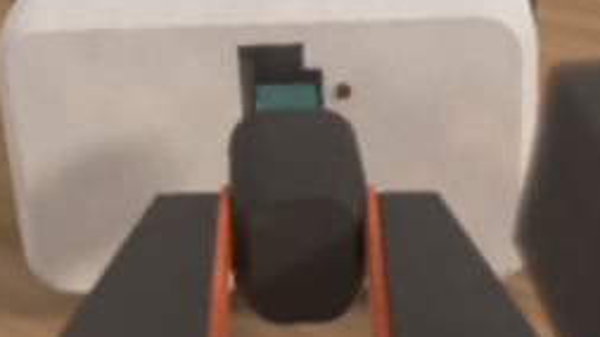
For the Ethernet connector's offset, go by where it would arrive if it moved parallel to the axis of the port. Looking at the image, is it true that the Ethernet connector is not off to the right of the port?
No
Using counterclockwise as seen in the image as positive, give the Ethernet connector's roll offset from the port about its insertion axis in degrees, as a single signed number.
-3
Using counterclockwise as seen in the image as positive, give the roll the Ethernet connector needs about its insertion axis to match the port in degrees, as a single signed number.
3
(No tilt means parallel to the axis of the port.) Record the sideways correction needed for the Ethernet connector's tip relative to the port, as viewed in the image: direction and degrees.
Right, 5°
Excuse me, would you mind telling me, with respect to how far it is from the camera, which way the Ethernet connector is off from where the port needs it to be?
Too near the camera
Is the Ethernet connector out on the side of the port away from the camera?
No
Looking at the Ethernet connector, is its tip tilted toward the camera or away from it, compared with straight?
away
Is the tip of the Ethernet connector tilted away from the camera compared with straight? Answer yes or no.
yes
